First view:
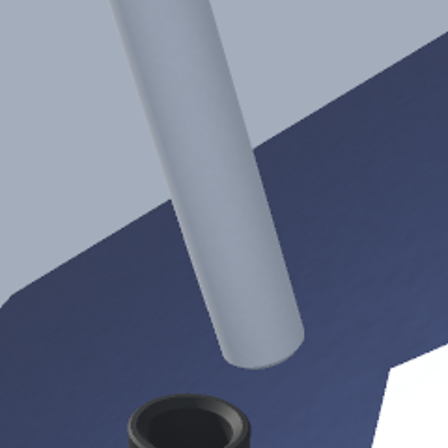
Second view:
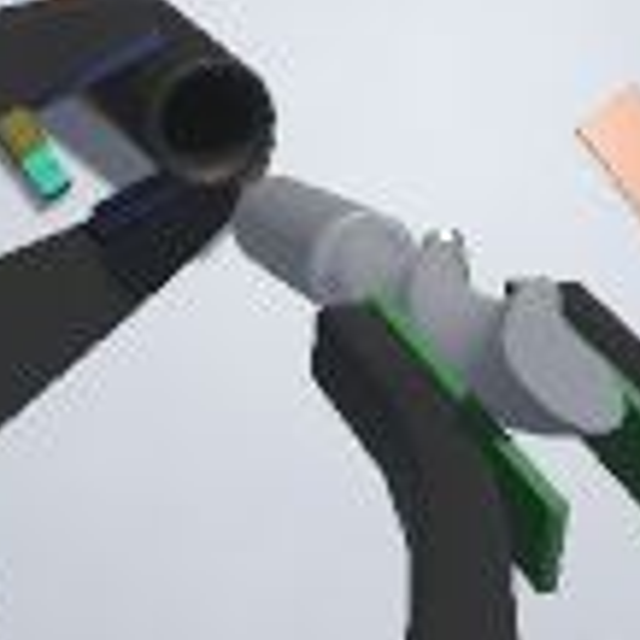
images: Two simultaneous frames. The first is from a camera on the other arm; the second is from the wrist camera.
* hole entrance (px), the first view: [189, 424]
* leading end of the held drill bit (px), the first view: [265, 349]
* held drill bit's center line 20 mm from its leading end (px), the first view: [224, 215]
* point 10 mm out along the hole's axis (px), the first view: [190, 361]
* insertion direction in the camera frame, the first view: [-0.04, 0.95, 0.30]
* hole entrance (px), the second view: [211, 125]
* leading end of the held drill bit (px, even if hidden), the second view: [276, 221]
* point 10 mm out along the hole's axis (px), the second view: [237, 149]
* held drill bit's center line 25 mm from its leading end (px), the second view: [315, 242]
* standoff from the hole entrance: 11.9 mm
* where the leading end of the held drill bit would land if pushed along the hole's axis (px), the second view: [244, 190]
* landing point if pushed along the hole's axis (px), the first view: [261, 424]
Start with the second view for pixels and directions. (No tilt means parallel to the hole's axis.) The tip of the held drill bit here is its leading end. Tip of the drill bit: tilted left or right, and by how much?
Right by 10°
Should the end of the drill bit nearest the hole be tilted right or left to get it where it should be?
left
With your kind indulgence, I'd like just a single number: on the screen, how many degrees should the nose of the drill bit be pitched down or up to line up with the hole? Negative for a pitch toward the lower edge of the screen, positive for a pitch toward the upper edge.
+14°
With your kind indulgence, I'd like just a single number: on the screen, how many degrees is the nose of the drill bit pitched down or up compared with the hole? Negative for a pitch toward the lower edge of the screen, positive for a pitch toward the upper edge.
-14°
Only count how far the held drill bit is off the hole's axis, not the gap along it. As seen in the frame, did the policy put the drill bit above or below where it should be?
Below
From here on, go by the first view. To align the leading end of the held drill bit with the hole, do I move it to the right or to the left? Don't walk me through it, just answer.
left
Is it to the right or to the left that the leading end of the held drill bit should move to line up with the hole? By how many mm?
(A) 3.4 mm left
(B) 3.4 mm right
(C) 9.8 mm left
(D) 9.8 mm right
C
